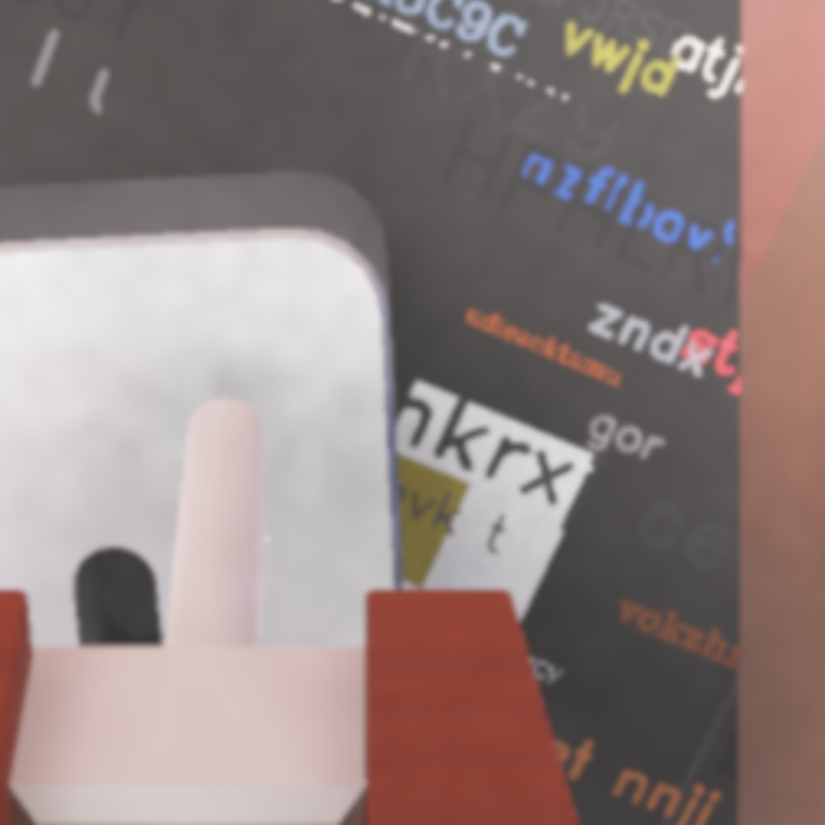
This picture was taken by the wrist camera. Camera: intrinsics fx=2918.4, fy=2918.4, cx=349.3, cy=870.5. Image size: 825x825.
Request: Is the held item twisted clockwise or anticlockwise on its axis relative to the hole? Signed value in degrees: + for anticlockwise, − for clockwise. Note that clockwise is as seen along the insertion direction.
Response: -3
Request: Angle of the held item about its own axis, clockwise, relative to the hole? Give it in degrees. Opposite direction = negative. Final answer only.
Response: 3
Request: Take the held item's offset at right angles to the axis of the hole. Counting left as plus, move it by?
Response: 4 mm
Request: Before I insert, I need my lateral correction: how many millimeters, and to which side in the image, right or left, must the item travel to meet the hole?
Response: 4 mm, left
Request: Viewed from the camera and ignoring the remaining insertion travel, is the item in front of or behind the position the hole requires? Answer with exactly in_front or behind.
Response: in_front
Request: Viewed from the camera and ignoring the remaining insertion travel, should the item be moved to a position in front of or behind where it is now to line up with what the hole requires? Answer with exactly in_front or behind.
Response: behind
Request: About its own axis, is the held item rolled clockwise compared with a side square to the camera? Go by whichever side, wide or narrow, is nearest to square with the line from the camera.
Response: no
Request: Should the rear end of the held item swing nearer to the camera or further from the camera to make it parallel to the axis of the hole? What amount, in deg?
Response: nearer, 9 deg
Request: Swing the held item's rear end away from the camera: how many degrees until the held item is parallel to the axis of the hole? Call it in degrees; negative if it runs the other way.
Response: -9
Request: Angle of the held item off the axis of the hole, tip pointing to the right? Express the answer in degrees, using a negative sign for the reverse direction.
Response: -2
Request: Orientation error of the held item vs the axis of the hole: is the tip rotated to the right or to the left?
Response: left
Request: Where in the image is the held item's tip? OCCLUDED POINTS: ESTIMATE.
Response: (227, 483)
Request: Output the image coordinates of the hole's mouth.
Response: (119, 636)
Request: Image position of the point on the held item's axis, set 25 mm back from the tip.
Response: (206, 760)
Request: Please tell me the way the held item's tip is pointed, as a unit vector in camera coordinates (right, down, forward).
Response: [0.00, -0.56, 0.83]
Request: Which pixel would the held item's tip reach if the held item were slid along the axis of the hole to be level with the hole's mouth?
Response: (238, 409)
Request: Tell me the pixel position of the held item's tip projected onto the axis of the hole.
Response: (99, 724)
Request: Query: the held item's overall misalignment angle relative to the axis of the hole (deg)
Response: 9 deg
